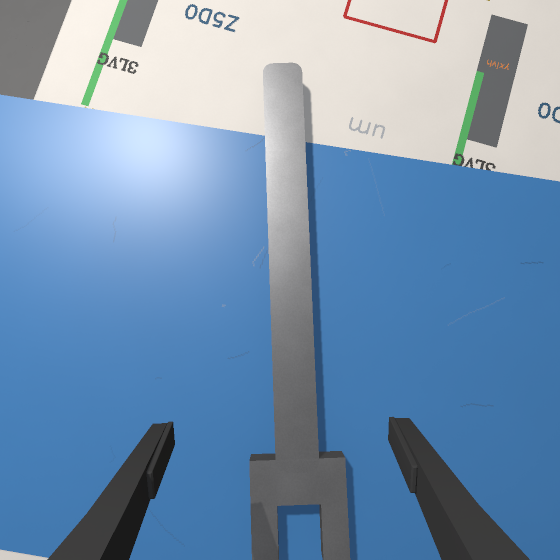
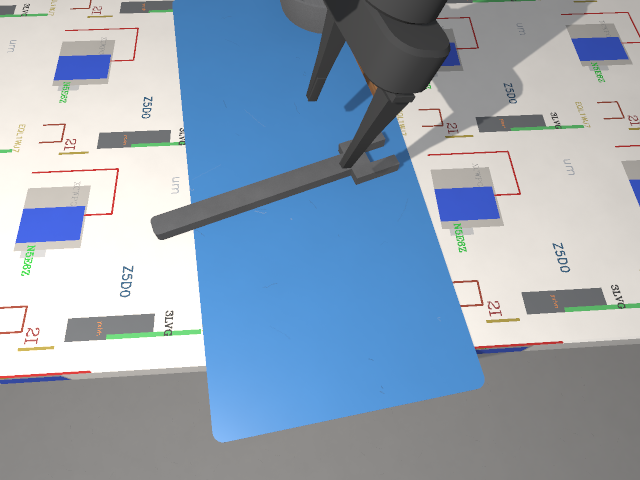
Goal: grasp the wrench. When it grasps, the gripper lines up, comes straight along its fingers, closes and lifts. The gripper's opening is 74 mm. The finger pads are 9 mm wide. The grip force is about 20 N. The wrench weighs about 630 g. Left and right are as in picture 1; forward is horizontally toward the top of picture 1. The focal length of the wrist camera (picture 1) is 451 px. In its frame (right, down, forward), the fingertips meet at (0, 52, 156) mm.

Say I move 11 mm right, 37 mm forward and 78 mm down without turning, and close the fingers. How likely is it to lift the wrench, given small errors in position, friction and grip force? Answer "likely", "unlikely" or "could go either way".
likely

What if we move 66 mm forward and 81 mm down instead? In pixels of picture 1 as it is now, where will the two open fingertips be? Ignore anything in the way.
(212, 274) and (349, 271)

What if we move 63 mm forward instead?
(179, 252) and (383, 247)
